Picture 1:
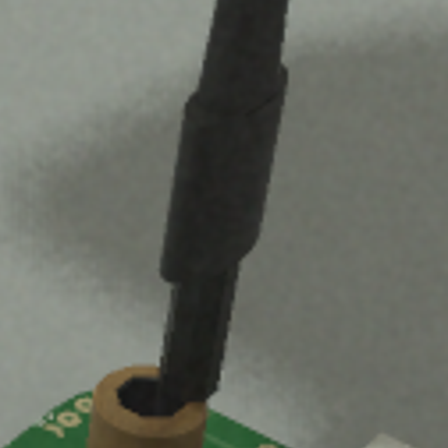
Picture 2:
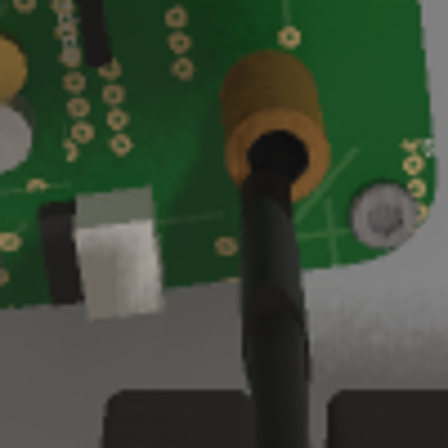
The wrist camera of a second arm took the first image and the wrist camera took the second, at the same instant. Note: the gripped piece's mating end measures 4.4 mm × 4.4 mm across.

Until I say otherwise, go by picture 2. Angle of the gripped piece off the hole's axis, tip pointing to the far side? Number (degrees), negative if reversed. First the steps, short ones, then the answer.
If it were straight, the gripped piece would be seen about 26° from end-on
It's seen about 26° from end-on
Its tail end leans 26 - 26 = 0°
Answer: 0
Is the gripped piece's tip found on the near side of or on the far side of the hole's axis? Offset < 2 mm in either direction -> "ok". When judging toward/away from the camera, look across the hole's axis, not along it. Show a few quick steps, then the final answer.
Picture 2: tip at [265, 191], hole at [278, 158]
Picture 1: tip at [187, 385], hole at [151, 396]
Let g be the gap along the axis, d the offset away from picture 2's camera, and s the offset to the right in picture 2
s ≈ -1.4 mm
In picture 2 it looks 2.6 mm out along the axis: 0.42 g + 0.91 d + 0.01 s = 2.6
In picture 1 it looks 1.2 mm out along the axis: 0.8 g + 0.53 d + 0.3 s = 1.2
Solving: g = 0.2 mm, d = 2.8 mm
Answer: Far side
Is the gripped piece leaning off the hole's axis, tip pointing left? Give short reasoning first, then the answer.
Tip at [265, 191]
30 mm back along its center line: [278, 381]
If it were straight, that would be at [289, 380]
The difference has a component of 11.4 px left
At about 14.42 px/mm, that's 11.4 / 14.42 = 0.8 mm
Its tail end leans asin(0.8 / 30) = 2° that way, so its tip points right
Answer: No
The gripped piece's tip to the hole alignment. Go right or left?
Right
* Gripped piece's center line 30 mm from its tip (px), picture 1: [243, 51]
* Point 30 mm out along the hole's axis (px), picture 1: [195, 57]
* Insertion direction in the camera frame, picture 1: [-0.08, 0.84, 0.54]
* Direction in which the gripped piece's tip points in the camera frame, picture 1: [-0.10, 0.83, 0.55]
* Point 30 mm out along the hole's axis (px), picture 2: [305, 340]
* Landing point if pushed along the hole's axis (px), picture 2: [265, 190]
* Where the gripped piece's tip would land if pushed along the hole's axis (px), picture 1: [186, 388]
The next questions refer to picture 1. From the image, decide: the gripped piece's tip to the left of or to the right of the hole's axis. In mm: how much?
Right, 2.6 mm
